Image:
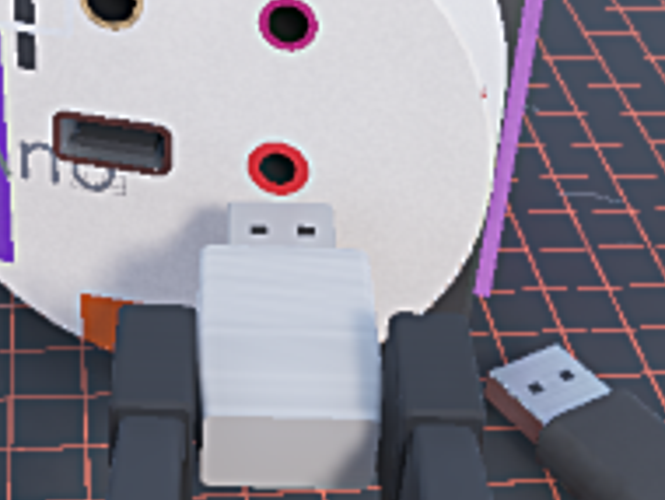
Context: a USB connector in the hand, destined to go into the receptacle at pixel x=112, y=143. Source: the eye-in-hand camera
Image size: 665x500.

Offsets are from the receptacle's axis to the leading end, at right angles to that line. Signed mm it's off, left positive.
-21.4 mm

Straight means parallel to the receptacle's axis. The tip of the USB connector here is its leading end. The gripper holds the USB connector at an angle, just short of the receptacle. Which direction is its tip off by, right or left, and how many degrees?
Left, 12 degrees
